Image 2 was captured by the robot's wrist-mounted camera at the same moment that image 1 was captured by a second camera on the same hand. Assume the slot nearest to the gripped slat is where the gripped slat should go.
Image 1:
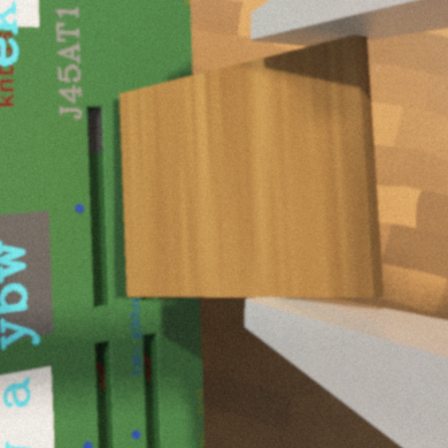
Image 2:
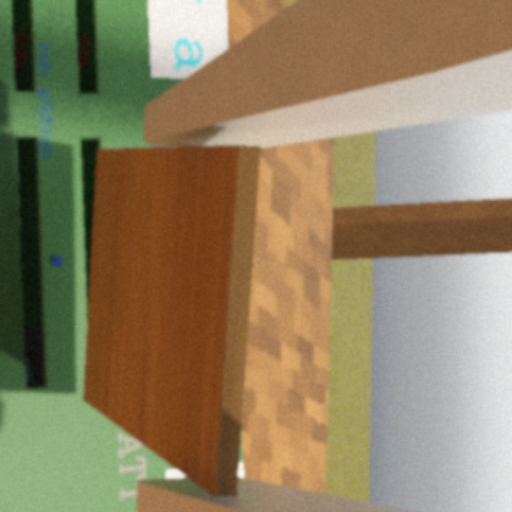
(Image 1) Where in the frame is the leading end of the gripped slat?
[128, 194]

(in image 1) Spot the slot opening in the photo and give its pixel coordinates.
[98, 206]

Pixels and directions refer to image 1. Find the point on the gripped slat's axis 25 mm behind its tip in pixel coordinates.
[201, 185]

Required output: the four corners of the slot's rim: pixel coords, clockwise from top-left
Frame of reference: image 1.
[87, 107], [102, 107], [108, 305], [94, 307]

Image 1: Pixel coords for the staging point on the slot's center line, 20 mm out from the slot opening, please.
[141, 211]

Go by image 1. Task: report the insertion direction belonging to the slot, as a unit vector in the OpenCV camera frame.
[-0.57, 0.00, 0.82]

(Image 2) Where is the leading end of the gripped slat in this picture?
[98, 275]

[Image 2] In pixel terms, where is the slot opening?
[95, 260]

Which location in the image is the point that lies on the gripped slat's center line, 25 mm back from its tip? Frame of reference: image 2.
[138, 289]

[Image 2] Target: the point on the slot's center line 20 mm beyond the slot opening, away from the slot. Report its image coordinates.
[140, 256]

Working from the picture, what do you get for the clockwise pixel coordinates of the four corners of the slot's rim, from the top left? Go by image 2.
[81, 137], [99, 137], [108, 381], [90, 382]

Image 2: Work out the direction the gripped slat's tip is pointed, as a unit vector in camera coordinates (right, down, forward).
[-0.26, -0.10, 0.96]

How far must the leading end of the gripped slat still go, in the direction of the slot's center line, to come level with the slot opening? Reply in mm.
9 mm

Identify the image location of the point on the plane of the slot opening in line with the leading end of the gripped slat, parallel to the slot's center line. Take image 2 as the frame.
[79, 276]

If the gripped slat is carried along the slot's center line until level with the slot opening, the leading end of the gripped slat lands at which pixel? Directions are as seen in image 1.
[110, 193]

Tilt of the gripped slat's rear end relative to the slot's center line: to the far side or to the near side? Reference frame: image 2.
near side

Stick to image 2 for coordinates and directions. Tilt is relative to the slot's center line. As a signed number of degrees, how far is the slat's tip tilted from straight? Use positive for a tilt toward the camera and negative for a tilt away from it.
-9°

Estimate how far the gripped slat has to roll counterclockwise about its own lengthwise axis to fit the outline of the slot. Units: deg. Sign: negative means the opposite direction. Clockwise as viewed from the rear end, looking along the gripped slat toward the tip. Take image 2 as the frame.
4

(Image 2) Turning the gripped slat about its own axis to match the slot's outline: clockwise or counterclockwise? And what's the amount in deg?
counterclockwise, 4°

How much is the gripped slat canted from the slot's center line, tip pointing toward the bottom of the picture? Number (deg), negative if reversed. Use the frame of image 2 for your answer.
-6

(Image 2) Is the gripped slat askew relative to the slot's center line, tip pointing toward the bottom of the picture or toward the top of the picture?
up

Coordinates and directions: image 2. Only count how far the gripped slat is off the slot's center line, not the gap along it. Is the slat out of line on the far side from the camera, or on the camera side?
On the camera side, 3 mm.

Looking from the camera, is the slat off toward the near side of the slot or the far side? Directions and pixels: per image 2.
Near side

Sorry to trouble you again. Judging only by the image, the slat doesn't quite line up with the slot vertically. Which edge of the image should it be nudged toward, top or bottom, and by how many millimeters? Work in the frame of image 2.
Top, 3 mm

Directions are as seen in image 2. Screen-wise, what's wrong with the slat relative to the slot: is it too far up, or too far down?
It's too far down on the screen.
